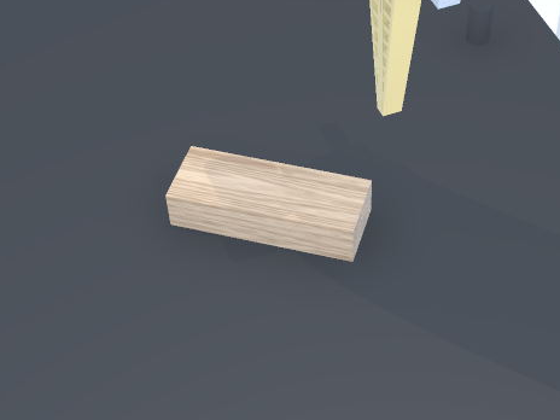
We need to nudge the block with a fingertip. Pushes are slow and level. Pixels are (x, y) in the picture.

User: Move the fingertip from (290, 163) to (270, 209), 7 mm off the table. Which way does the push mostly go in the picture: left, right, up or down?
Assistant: down

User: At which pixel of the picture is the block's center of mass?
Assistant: (270, 202)

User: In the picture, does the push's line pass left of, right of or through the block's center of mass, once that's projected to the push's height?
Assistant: Through it

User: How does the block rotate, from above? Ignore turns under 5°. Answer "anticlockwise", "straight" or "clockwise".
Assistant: straight
